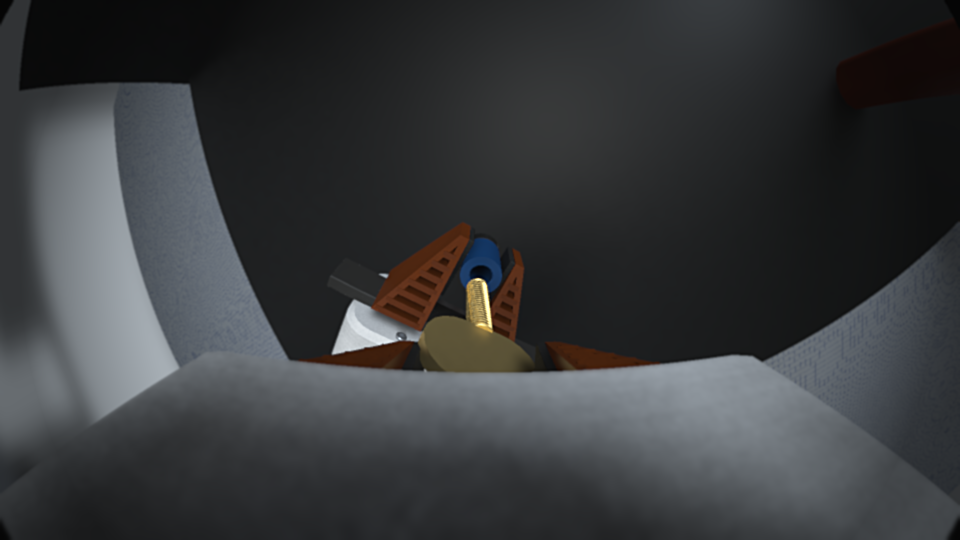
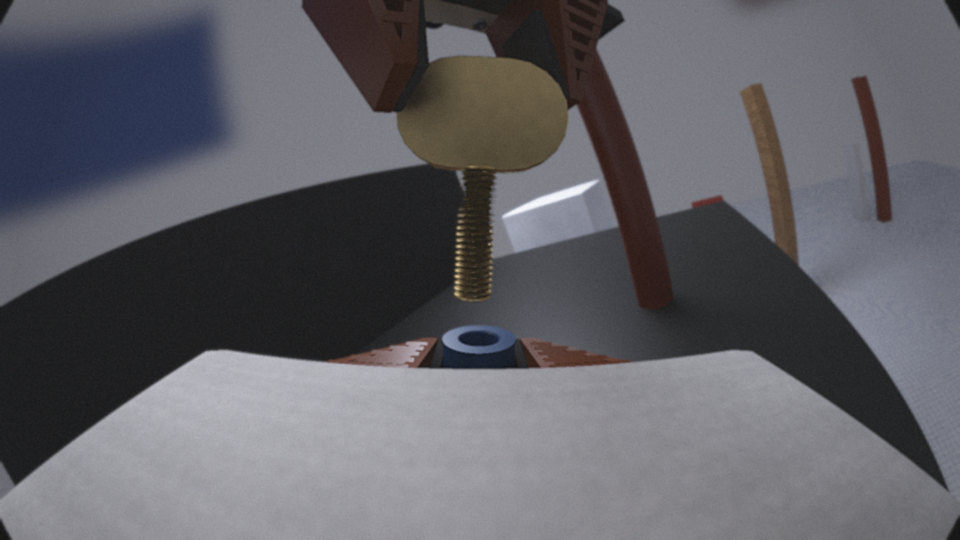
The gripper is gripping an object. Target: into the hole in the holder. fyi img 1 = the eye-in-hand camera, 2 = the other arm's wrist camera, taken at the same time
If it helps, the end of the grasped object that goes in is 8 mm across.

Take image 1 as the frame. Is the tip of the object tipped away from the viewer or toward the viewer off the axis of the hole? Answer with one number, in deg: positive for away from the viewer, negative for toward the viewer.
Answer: -2
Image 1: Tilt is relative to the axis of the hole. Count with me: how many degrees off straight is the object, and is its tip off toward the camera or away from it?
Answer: 2 degrees, toward the camera.
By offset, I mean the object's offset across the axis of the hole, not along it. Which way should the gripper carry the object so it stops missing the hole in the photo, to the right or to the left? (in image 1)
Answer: It should carry it to the right.
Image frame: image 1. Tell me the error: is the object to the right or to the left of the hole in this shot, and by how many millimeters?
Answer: To the left, 1.4 millimeters
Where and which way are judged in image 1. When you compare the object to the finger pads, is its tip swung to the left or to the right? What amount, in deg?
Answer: Left, 2 degrees
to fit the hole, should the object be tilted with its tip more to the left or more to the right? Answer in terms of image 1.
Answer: right
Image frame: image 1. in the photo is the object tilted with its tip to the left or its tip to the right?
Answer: left
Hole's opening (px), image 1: [480, 276]
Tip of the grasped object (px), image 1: [477, 287]
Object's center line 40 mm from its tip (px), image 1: [481, 363]
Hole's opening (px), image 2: [479, 338]
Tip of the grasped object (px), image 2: [472, 296]
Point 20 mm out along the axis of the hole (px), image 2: [479, 249]
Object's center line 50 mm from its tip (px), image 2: [484, 68]
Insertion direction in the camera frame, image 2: [0.00, 0.98, 0.19]
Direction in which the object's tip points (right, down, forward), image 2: [-0.05, 0.98, 0.20]
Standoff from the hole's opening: 9.8 mm
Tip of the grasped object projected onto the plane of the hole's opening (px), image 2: [473, 338]
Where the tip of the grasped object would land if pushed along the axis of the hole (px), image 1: [477, 275]
